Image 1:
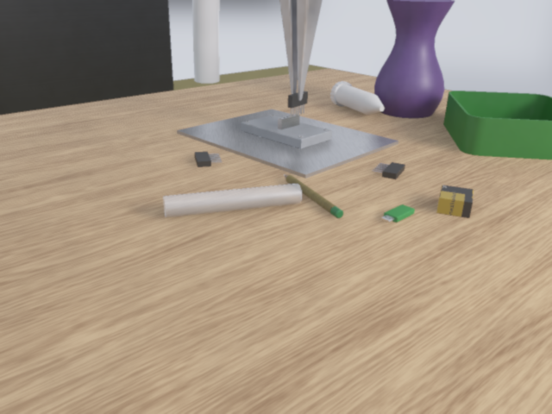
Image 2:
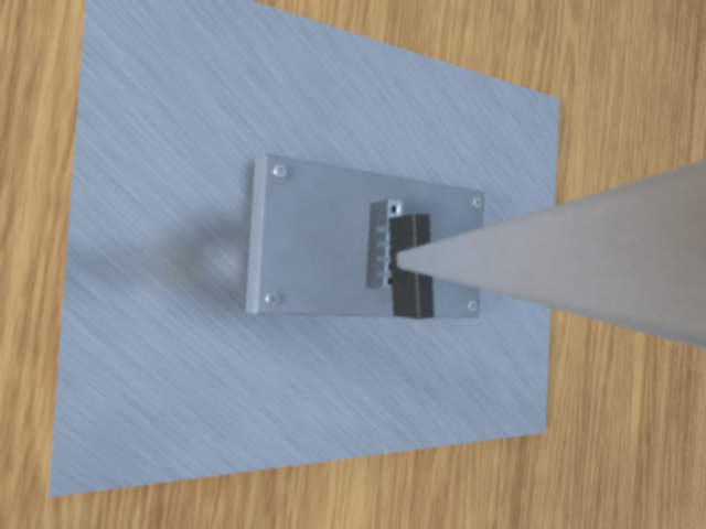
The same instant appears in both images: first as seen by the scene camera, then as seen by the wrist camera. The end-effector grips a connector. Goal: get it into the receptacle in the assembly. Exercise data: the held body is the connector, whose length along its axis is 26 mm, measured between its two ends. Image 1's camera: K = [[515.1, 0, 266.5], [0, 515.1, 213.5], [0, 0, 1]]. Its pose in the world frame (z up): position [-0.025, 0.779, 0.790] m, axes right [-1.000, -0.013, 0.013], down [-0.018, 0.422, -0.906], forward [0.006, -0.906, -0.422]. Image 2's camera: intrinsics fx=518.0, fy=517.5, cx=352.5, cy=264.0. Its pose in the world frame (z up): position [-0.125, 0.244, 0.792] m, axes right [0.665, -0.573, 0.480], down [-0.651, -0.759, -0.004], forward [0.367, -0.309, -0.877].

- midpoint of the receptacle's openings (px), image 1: (289, 116)
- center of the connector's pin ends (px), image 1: (297, 115)
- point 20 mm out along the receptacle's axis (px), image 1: (289, 99)
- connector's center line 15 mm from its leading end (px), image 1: (297, 102)
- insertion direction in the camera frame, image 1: [-0.01, 0.91, 0.42]
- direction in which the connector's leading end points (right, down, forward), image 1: [-0.02, 0.91, 0.42]
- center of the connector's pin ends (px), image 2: (379, 266)
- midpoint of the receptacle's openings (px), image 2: (393, 245)
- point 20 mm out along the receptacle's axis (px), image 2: (427, 242)
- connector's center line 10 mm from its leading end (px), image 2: (395, 266)
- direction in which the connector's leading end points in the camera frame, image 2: [-0.48, 0.00, 0.88]
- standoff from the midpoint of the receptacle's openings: 1 mm
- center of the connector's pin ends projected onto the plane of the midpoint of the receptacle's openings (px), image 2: (377, 266)
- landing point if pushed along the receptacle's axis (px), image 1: (297, 116)

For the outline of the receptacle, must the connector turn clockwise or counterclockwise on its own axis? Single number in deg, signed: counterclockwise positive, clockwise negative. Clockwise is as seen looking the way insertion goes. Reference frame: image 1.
-7

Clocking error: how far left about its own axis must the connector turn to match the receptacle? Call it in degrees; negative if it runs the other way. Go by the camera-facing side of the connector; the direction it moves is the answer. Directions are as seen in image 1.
7

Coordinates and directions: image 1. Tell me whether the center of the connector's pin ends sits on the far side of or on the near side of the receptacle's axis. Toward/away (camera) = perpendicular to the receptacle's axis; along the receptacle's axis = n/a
far side

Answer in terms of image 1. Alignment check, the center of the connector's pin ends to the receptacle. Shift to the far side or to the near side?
near side

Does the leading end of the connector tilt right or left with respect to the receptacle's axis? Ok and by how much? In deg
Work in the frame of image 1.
0°

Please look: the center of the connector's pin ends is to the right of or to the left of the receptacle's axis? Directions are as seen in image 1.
right

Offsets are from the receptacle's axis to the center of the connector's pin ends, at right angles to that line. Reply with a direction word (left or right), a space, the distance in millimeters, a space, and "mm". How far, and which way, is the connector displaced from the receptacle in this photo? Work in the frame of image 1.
right 9 mm
